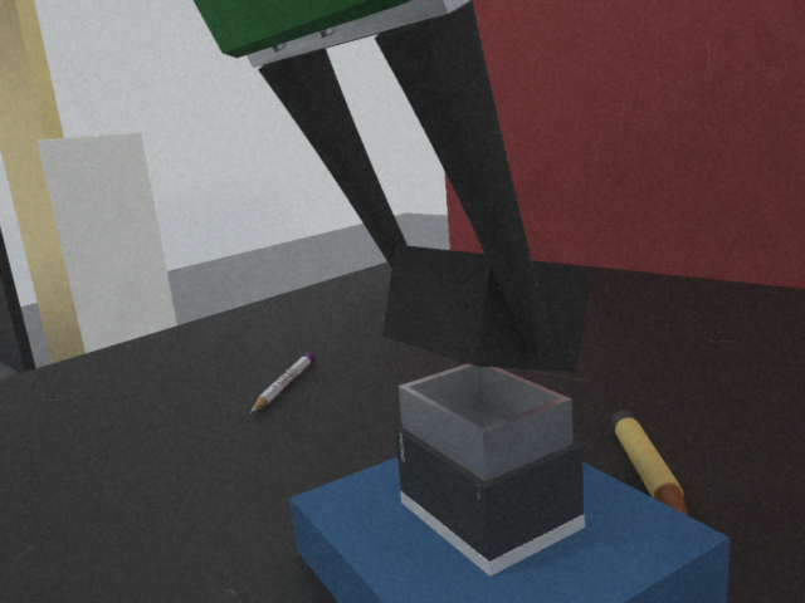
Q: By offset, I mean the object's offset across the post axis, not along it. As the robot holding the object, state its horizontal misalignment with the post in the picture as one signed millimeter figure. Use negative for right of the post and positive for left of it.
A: +1.4 mm
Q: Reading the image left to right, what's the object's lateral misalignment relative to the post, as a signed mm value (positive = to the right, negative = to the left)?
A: -1.4 mm
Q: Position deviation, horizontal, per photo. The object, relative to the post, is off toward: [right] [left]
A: Left
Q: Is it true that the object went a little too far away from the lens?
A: Yes
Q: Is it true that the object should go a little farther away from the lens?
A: No
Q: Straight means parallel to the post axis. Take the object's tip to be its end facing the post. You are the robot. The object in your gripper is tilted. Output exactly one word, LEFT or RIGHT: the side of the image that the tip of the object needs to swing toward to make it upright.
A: RIGHT
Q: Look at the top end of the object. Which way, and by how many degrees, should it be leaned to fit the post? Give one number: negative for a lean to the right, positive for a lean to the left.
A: +12°
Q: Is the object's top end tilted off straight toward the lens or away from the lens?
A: Away from the lens, 14 degrees.
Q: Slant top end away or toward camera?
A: toward
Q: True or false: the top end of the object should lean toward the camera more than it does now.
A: True
